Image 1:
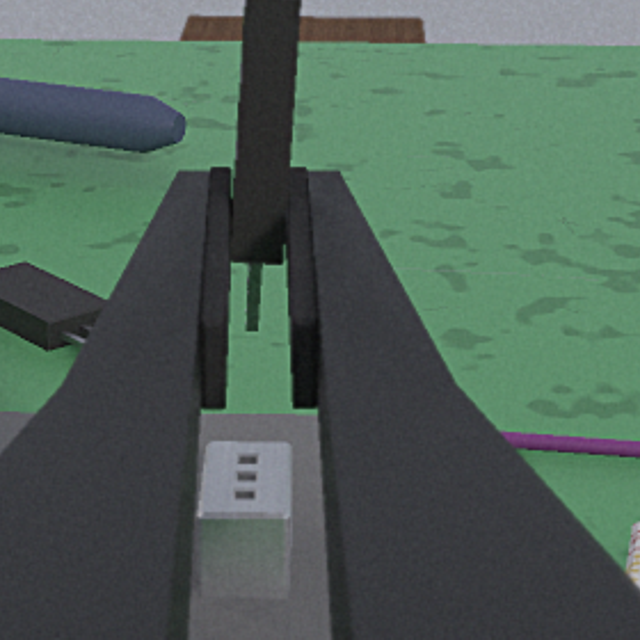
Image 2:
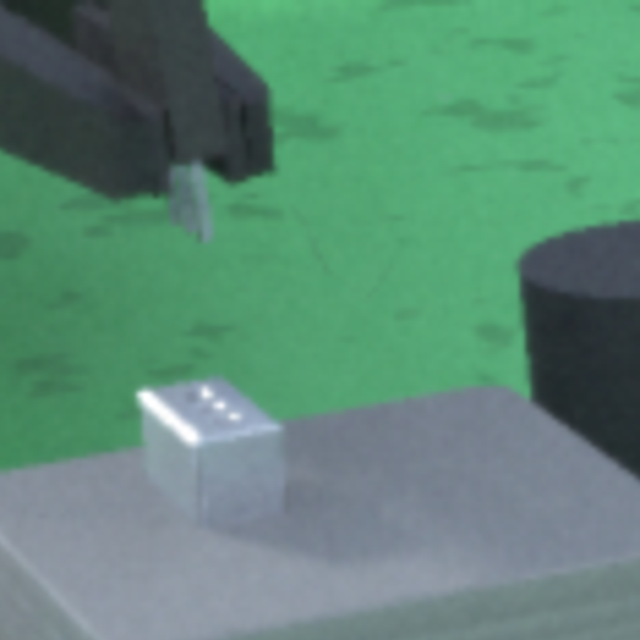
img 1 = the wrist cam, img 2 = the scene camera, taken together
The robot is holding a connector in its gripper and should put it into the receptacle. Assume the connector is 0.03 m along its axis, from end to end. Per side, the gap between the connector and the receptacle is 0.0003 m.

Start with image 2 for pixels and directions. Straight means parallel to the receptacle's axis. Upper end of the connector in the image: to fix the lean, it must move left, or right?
right

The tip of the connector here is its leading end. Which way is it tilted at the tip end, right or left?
right

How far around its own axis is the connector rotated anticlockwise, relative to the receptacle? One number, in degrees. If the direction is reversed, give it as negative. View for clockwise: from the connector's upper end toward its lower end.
+2

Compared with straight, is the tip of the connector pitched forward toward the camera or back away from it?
The tip is pitched forward toward the camera.

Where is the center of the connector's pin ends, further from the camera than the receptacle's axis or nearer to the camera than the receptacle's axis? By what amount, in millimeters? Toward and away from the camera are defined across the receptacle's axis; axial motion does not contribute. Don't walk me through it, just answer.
Nearer, 0.7 mm

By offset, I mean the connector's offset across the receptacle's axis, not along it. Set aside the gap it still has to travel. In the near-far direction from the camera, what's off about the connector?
It's too near the camera.
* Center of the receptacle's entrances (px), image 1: [246, 475]
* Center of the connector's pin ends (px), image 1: [252, 311]
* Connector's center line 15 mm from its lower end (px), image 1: [262, 149]
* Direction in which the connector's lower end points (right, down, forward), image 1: [-0.06, 0.96, 0.28]
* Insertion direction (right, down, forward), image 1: [0.00, 0.97, 0.23]
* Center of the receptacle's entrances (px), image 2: [209, 406]
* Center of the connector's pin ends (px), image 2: [191, 231]
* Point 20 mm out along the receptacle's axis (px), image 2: [190, 171]
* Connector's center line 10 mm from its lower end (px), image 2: [172, 110]
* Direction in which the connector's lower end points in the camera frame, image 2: [0.13, 0.88, 0.46]
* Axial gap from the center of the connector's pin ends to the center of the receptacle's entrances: 15.2 mm
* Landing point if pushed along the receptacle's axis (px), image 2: [205, 409]
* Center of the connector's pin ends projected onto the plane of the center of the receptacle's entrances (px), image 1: [252, 473]

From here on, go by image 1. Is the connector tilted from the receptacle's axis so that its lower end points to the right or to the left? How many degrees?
Left, 3°

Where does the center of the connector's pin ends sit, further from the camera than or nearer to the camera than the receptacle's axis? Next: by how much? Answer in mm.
Further, 0.5 mm
